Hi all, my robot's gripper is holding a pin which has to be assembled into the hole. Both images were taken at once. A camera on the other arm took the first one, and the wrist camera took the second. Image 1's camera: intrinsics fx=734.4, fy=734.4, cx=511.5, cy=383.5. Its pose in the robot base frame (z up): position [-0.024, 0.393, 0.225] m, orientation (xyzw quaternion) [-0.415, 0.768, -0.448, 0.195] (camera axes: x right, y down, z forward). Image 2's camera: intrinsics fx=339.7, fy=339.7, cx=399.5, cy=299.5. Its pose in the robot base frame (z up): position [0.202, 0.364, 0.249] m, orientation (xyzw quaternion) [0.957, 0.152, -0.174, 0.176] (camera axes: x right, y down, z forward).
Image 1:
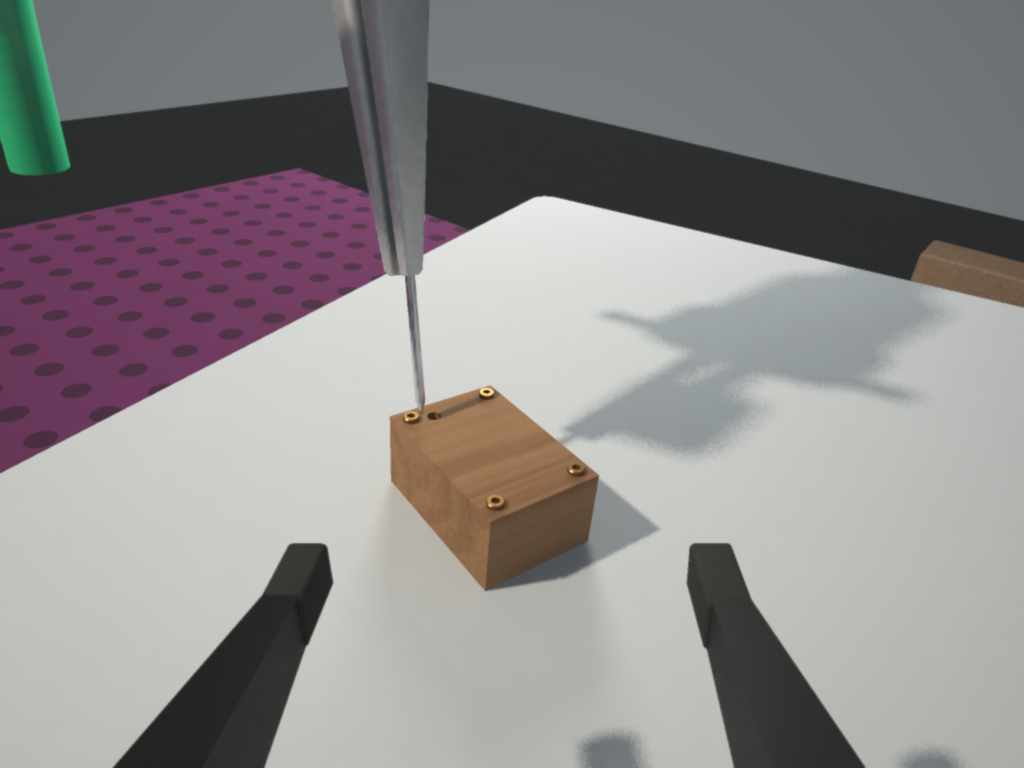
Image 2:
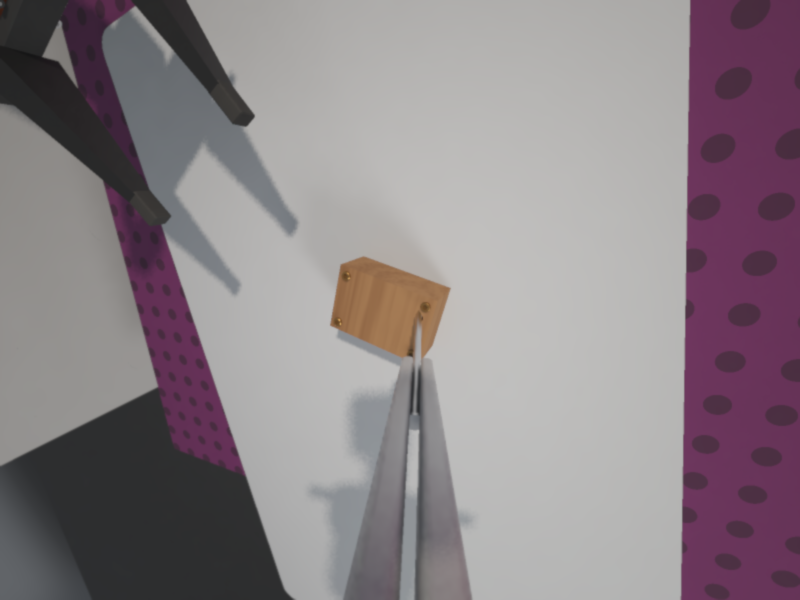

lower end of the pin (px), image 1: (421, 415)
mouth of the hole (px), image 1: (434, 416)
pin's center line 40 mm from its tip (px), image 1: (412, 300)
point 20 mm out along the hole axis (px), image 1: (435, 367)
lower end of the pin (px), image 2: (418, 310)
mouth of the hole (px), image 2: (418, 317)
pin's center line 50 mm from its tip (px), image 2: (416, 369)
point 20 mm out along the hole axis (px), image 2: (405, 330)
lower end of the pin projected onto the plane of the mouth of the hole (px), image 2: (420, 309)
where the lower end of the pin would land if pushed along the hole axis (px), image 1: (421, 421)
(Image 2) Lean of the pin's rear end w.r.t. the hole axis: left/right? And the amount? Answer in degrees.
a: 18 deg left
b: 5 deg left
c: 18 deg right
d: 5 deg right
c
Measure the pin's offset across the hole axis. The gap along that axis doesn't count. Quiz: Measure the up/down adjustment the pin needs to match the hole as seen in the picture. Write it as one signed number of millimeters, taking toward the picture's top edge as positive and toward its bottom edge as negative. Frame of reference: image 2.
-5.4 mm
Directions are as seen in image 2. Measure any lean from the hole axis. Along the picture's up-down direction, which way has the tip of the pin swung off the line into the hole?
Upward
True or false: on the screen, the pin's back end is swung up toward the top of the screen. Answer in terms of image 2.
False
